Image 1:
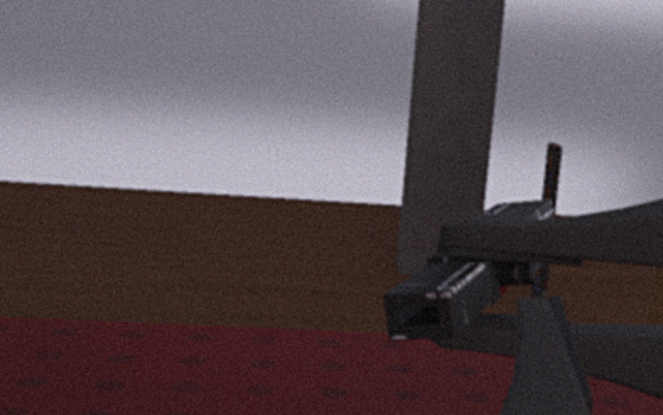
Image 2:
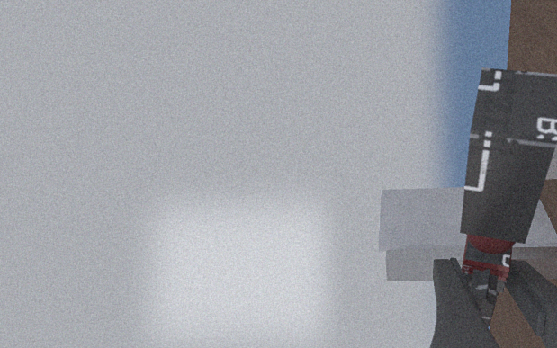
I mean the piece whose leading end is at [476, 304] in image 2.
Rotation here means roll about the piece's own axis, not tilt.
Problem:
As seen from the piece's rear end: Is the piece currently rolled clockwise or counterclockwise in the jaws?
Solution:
clockwise
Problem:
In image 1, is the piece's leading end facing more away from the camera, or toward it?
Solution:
toward
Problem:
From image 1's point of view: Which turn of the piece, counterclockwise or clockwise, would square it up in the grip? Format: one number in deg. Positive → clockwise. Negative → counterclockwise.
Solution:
14
